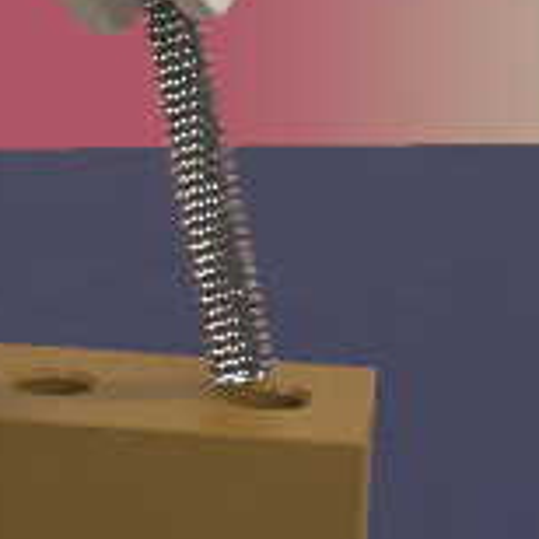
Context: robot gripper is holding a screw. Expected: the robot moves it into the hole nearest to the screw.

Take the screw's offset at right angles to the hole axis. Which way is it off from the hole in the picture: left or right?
Left

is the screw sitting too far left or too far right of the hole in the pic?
too far left

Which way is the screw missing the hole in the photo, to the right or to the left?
It's missing it to the left.

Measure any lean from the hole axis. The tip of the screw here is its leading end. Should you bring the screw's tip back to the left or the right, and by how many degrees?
The left, 14°

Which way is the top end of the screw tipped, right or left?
It's tipped left.

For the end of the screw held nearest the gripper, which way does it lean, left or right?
left

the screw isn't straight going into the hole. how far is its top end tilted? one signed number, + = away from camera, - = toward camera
+8°

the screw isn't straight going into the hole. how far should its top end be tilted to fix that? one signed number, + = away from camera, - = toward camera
-8°

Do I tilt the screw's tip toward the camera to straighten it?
No.

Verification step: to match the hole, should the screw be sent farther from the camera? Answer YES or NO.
NO
